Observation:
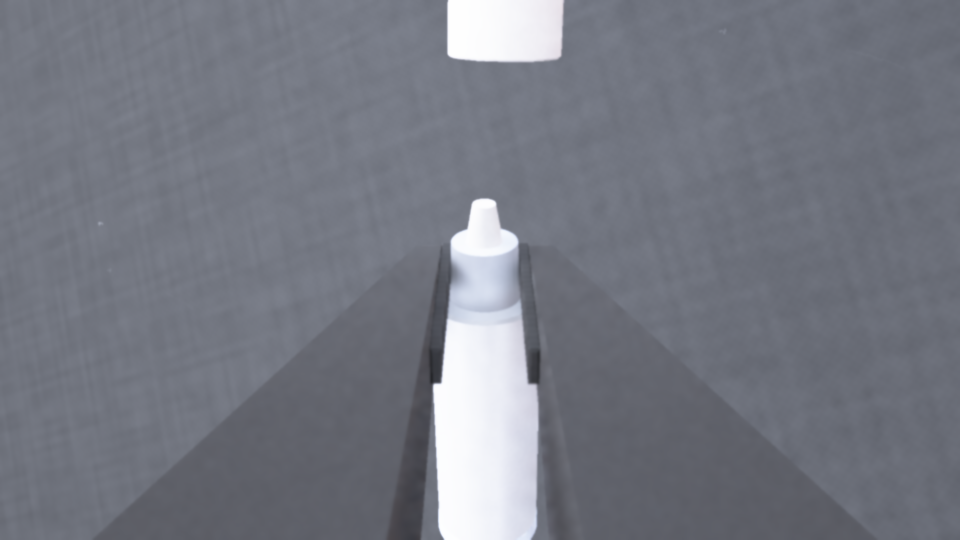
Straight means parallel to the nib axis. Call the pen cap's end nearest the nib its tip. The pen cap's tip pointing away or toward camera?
toward
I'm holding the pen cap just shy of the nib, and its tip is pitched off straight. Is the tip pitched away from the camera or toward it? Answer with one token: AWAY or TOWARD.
TOWARD
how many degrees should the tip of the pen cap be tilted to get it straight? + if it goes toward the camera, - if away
-8.6°
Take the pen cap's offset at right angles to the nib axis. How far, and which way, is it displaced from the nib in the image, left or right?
3 mm right
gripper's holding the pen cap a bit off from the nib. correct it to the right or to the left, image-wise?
to the left
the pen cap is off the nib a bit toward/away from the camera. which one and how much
toward, 3 mm
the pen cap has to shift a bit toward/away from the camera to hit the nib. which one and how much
away, 3 mm
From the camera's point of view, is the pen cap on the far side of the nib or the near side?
The near side
